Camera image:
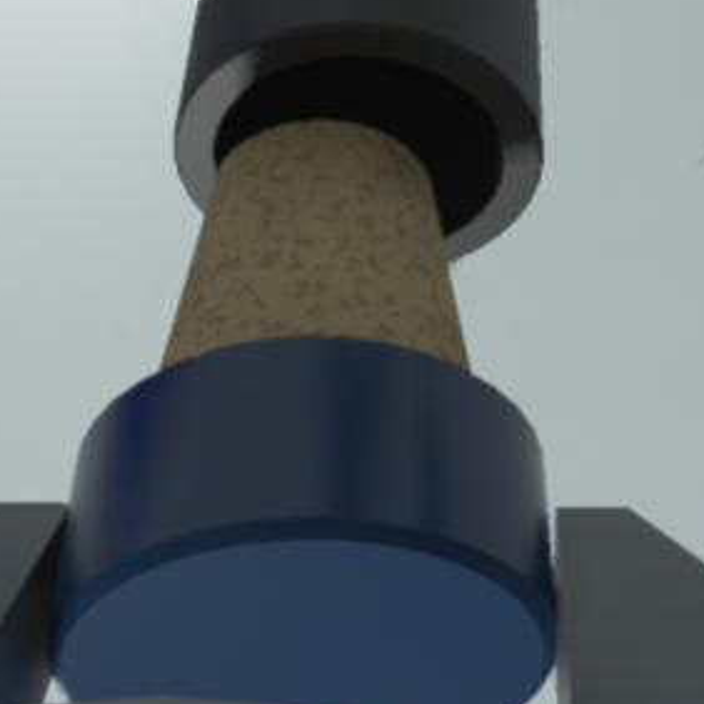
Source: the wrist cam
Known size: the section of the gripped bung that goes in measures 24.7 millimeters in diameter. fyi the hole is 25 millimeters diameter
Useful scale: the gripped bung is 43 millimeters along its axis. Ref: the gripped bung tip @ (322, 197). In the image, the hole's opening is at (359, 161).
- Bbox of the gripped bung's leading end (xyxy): [212, 121, 430, 267]
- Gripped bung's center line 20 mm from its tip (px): (316, 389)
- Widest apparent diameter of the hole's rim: 292 px
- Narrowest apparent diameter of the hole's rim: 199 px
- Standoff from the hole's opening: 0.6 mm
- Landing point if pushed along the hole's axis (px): (322, 192)
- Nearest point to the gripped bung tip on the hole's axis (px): (359, 166)
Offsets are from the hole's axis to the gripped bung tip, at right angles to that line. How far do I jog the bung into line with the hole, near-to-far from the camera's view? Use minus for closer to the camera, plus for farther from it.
-4.3 mm
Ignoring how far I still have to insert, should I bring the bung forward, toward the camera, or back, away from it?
I should bring it forward.
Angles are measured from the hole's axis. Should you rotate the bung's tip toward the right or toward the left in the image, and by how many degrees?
Toward the right, 2°
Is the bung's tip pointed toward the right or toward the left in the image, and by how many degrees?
Toward the left, 2°
